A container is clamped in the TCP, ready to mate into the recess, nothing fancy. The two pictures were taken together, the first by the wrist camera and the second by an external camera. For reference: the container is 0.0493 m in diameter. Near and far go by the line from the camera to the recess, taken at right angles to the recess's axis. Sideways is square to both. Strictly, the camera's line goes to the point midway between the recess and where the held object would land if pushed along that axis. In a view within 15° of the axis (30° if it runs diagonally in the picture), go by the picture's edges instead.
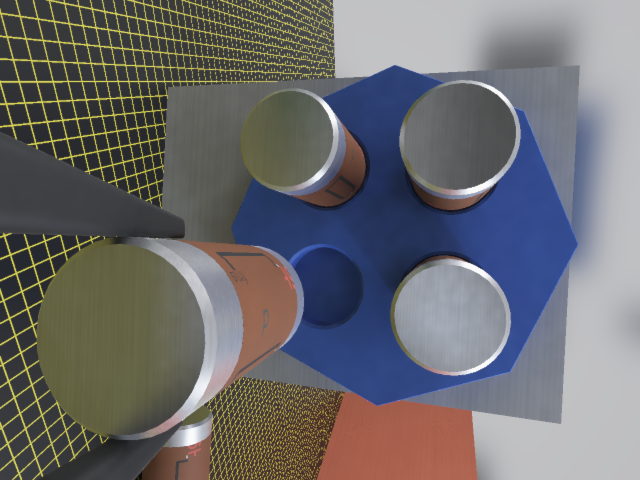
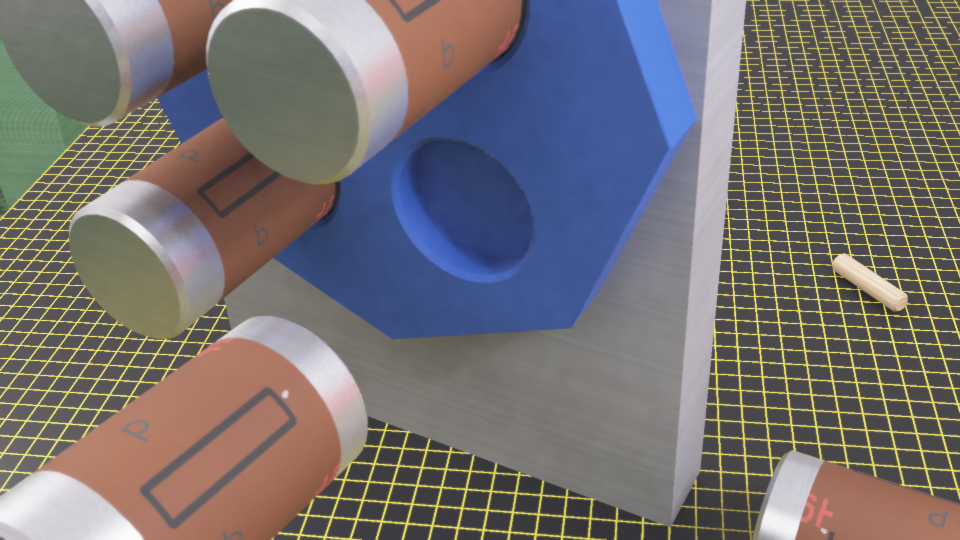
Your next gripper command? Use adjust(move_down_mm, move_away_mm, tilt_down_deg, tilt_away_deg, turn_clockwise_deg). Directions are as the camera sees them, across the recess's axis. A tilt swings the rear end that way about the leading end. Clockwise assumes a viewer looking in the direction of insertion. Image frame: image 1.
adjust(4.5, -7.5, 0, 5, 0)
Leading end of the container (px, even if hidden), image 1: (252, 300)
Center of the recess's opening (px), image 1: (321, 286)
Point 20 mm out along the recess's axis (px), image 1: (312, 289)
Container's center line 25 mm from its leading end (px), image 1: (229, 306)
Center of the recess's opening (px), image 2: (461, 212)
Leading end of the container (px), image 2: (300, 389)
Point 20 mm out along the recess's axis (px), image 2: (429, 242)
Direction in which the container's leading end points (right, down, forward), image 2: [0.51, -0.45, 0.73]
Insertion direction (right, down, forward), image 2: [0.49, -0.52, 0.70]
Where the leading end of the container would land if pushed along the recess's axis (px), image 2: (459, 232)
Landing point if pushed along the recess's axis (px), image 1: (308, 283)

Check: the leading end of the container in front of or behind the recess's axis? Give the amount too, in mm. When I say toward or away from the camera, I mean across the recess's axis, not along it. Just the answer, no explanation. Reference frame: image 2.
7.5 mm behind

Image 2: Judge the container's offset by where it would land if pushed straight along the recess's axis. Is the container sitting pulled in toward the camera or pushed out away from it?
Pushed out away from the camera, 7.5 mm.

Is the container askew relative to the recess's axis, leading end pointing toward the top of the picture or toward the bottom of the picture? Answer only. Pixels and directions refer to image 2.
Down

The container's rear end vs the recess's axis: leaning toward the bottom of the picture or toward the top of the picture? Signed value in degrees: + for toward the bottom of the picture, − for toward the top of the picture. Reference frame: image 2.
-4
